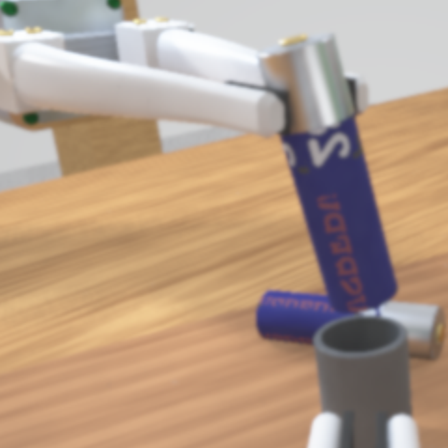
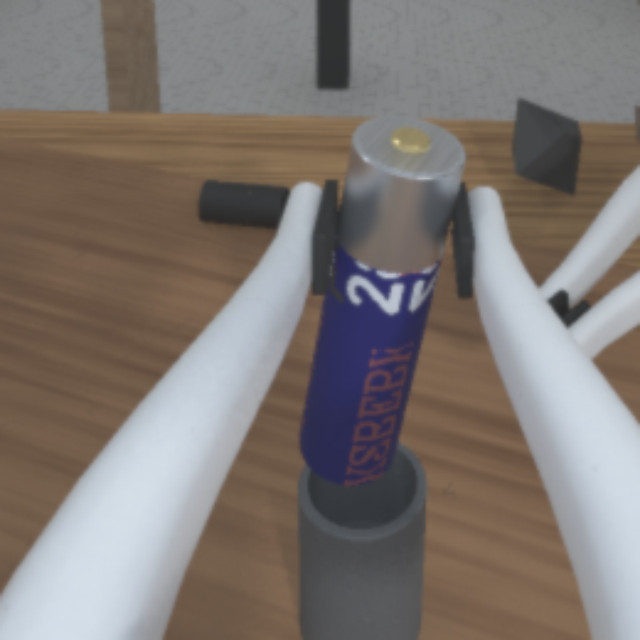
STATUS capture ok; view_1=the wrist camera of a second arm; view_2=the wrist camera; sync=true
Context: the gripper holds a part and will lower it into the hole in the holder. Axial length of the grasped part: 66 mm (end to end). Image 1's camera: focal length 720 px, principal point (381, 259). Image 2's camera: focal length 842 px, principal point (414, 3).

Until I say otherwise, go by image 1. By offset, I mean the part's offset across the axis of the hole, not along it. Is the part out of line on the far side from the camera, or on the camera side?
On the far side from the camera, 2 mm.
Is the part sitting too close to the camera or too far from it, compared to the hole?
Too far
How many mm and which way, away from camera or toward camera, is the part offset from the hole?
2 mm away from the camera.
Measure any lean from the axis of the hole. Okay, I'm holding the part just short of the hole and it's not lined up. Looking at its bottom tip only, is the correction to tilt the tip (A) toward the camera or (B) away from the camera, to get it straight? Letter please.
A
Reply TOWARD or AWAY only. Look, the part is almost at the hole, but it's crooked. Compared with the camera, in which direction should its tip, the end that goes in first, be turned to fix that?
TOWARD
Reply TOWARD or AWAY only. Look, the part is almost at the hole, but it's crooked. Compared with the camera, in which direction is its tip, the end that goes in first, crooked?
AWAY
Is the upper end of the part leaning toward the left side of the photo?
Yes
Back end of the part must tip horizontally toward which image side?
Right
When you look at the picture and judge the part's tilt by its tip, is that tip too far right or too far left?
The tip is too far right.
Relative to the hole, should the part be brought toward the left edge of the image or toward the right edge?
It should be brought toward the left edge.
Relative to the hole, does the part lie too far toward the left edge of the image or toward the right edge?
It lies too far toward the right edge.
